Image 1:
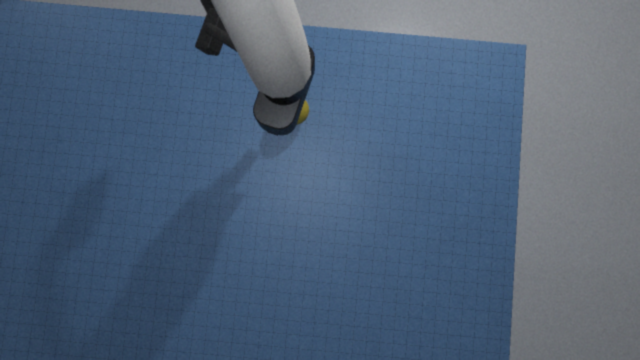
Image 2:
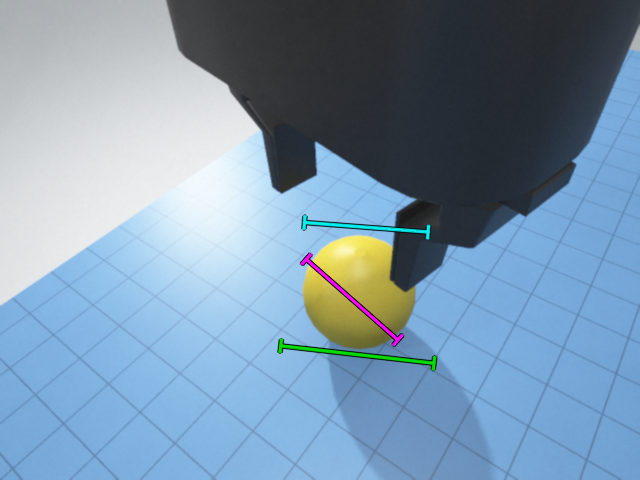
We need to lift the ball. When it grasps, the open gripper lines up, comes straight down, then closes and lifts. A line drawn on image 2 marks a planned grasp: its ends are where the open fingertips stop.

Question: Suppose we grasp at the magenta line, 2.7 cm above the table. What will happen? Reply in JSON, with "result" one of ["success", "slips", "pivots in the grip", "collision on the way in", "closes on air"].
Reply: {"result": "success"}
